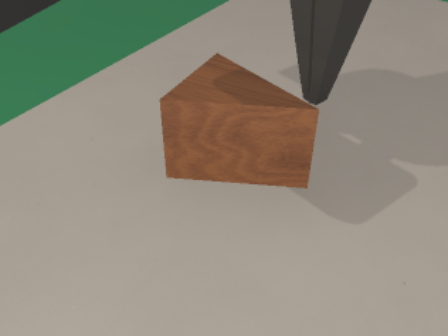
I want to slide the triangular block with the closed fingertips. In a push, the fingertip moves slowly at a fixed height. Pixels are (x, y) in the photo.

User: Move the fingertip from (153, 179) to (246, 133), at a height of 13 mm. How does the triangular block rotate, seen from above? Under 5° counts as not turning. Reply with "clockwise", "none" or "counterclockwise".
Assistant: clockwise
